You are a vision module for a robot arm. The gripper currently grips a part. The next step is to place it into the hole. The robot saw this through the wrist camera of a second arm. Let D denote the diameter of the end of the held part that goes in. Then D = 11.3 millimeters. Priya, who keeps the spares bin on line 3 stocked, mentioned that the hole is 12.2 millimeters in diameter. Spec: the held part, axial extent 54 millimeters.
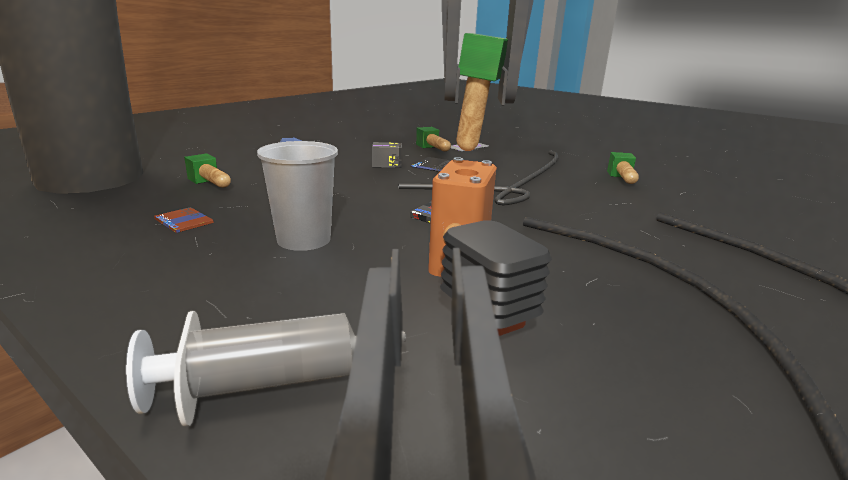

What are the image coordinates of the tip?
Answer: [465, 150]
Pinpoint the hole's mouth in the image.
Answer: [466, 172]
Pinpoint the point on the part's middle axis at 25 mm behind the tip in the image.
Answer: [475, 100]
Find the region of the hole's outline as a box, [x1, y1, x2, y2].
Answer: [455, 169, 478, 175]
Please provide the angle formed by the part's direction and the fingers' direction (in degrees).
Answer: 6
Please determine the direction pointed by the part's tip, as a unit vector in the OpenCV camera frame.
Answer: [-0.14, 0.90, 0.42]
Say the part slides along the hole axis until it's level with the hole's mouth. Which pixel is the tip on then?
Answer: [464, 172]
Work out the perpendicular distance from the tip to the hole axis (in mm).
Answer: 1.8
